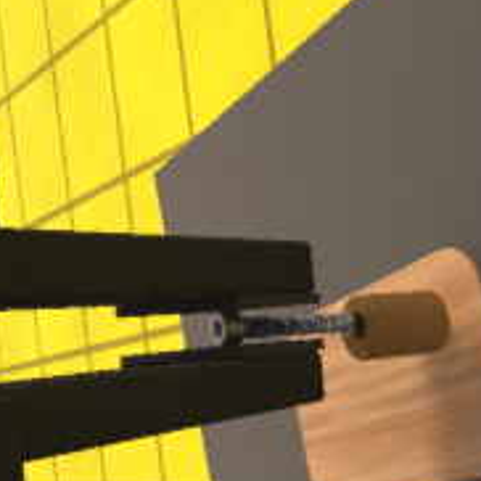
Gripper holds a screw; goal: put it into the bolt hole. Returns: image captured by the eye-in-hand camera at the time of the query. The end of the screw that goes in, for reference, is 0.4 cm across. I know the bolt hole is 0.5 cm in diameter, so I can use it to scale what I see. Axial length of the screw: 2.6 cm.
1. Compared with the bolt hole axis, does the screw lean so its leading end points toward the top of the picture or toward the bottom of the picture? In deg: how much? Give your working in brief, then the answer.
Leading end at (350, 322)
20 mm back along its center line: (249, 327)
If it were straight, that would be at (249, 331)
The difference has a component of 3.6 px toward the top of the picture
At about 5.73 px/mm, that's 3.6 / 5.73 = 0.6 mm
Its back end leans asin(0.6 / 20) = 2° that way, so its leading end points toward the bottom of the picture
So: Down, 2°
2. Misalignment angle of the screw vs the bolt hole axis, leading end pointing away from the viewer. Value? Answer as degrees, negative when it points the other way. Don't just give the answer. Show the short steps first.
If it were straight, the screw would be seen about 59° from end-on
It's seen about 59° from end-on
Its back end leans 59 - 59 = 0°
So: 0
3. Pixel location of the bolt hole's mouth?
(356, 328)
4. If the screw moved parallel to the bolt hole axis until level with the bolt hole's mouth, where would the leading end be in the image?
(356, 322)
